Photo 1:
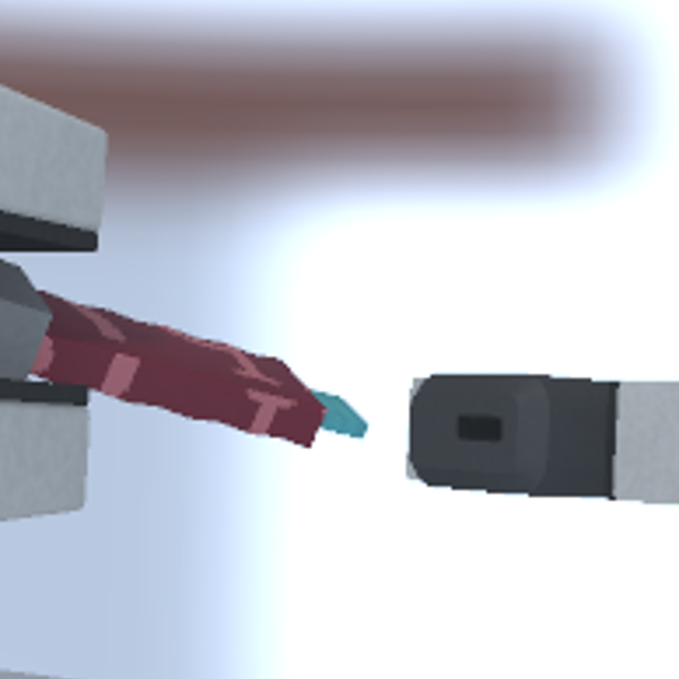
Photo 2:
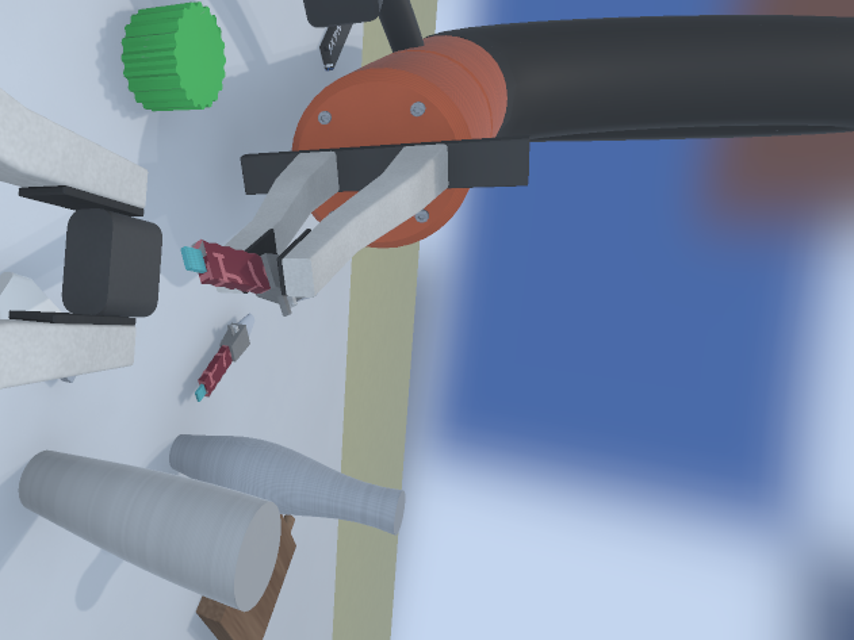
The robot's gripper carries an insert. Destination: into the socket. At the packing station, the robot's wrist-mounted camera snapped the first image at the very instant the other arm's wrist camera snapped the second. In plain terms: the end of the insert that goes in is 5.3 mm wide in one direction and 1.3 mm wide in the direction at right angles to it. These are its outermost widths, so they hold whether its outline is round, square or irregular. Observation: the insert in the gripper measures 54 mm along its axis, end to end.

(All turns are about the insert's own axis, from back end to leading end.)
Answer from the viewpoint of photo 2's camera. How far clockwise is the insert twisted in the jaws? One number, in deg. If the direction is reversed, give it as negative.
-25.1

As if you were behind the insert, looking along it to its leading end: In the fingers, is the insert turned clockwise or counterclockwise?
Clockwise

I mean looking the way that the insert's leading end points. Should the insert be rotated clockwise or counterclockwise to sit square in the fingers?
Counterclockwise

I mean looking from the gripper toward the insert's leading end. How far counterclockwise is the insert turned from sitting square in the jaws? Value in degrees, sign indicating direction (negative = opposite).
-25.1
